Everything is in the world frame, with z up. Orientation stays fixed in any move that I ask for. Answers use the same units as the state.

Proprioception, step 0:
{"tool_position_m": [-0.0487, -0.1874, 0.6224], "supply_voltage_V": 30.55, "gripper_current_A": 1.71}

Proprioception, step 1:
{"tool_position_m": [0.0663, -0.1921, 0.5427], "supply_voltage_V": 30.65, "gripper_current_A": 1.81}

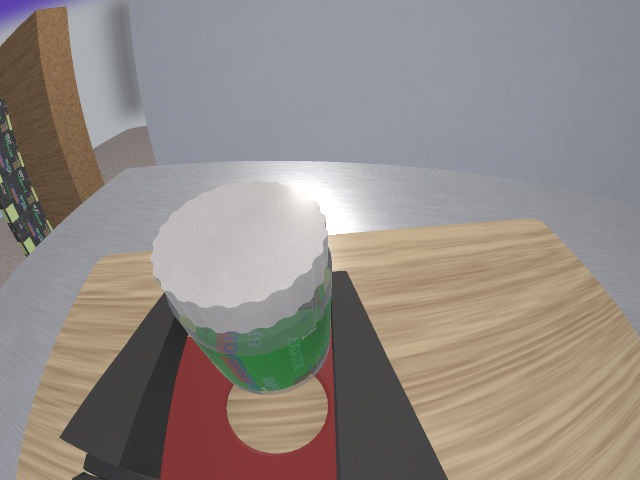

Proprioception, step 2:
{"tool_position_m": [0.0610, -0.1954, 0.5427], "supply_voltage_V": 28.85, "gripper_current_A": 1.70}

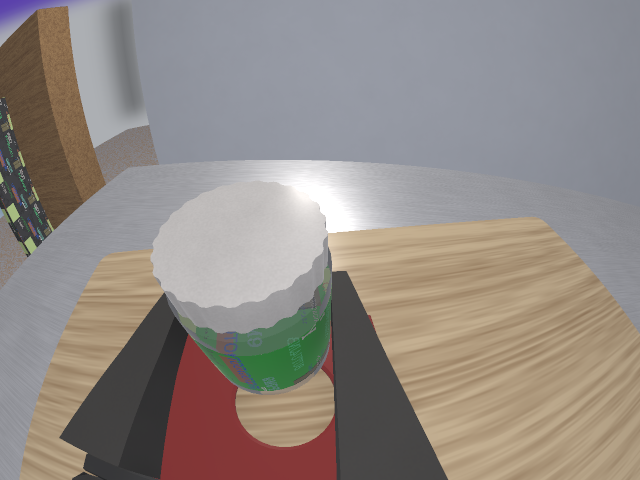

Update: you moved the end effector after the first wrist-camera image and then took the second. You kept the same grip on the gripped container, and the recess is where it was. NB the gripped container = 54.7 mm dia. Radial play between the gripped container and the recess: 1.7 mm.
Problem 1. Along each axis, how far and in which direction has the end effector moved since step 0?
[0.1097, -0.0080, -0.0797]
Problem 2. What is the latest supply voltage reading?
28.85 V
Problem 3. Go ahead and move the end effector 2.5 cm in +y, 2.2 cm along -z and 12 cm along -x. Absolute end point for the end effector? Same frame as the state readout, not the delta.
[-0.0590, -0.1704, 0.5207]
